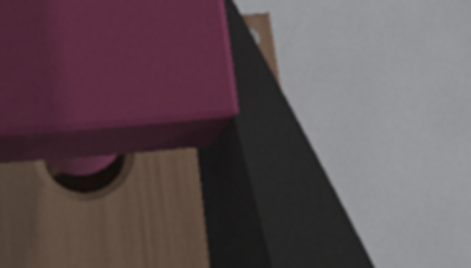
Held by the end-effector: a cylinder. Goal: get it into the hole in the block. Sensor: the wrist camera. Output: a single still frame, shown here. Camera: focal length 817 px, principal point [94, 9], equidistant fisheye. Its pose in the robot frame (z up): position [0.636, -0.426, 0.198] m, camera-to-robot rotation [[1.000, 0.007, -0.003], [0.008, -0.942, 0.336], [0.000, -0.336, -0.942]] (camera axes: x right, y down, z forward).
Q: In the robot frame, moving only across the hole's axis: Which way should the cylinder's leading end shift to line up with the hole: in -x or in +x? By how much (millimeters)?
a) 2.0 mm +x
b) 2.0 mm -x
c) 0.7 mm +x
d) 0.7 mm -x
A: c
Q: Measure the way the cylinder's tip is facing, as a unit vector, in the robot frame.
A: [0.00, 0.00, -1.00]
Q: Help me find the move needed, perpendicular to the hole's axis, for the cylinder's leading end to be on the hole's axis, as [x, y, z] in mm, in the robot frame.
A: [0.7, -0.7, 0.0]
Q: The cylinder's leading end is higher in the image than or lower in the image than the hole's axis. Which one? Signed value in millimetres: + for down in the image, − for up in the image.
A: -0.7
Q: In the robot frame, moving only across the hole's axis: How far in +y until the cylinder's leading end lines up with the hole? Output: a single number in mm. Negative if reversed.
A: -0.7
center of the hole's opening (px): [84, 150]
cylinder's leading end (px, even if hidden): [78, 130]
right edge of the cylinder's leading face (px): [113, 130]
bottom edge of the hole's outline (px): [84, 192]
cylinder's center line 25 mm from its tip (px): [75, 97]
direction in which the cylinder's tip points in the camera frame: [0.00, 0.34, 0.94]
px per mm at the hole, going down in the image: 5.1
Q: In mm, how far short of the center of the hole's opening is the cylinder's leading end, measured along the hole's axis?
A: Can't tell exactly from nearly end-on: probably 5 to 21 mm. A side view would help.
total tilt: 0.0°
